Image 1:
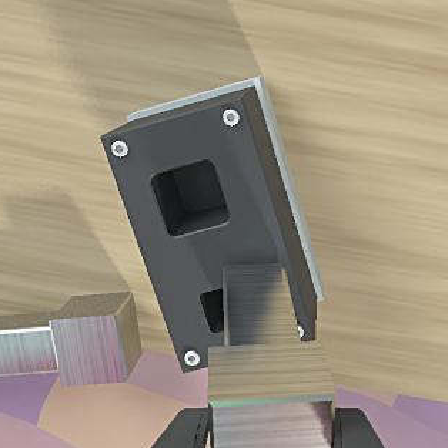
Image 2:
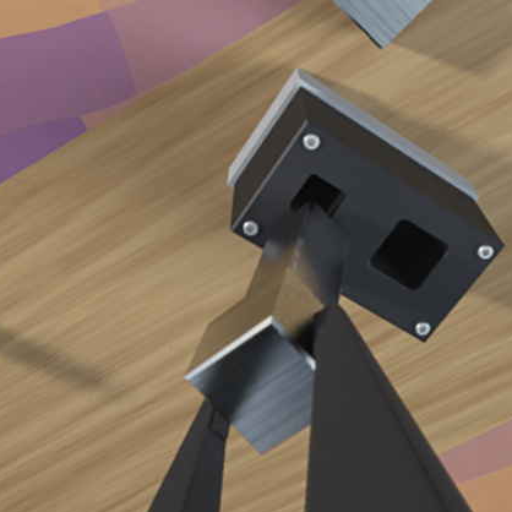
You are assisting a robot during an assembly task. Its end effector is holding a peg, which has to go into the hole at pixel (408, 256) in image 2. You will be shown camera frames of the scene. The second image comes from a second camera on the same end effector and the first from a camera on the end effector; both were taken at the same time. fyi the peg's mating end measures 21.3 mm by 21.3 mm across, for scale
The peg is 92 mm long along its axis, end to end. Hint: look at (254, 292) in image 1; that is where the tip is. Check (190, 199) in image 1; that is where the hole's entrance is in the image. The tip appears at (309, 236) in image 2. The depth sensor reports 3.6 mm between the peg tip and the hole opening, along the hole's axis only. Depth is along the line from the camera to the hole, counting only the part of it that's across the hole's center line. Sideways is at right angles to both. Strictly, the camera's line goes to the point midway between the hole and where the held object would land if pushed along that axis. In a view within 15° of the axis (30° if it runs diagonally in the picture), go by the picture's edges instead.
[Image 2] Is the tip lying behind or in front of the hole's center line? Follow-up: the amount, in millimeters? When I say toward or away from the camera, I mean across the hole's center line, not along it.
19.4 mm in front

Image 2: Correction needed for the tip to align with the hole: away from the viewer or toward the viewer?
Away

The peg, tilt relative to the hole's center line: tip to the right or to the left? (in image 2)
Right

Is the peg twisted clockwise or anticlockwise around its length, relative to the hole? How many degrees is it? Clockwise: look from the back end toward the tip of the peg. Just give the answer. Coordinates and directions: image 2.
16° clockwise

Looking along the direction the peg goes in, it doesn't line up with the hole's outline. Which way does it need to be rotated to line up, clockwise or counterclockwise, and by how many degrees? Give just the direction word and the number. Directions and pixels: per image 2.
counterclockwise 16

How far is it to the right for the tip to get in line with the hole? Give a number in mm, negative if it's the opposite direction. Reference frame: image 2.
32.8

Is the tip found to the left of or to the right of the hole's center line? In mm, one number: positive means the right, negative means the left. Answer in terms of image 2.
-32.8

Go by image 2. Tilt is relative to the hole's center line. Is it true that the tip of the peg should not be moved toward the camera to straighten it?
No

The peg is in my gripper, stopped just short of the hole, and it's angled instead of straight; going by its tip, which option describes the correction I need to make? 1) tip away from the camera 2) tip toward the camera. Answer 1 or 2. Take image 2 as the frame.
2
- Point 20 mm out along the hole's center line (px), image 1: (179, 212)
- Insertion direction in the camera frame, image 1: [0.02, -0.28, 0.96]
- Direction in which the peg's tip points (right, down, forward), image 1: [-0.11, -0.38, 0.92]
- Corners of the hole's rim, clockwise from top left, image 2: (402, 217), (450, 247), (414, 292), (366, 264)
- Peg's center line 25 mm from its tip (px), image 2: (300, 268)
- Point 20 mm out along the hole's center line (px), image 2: (418, 281)
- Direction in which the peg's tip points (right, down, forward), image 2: [0.12, -0.37, 0.92]
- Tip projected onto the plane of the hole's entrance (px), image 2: (309, 232)
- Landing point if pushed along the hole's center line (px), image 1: (255, 288)

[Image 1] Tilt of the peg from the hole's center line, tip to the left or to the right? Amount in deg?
10° left

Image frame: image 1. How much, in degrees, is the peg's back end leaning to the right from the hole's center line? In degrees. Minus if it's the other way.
10
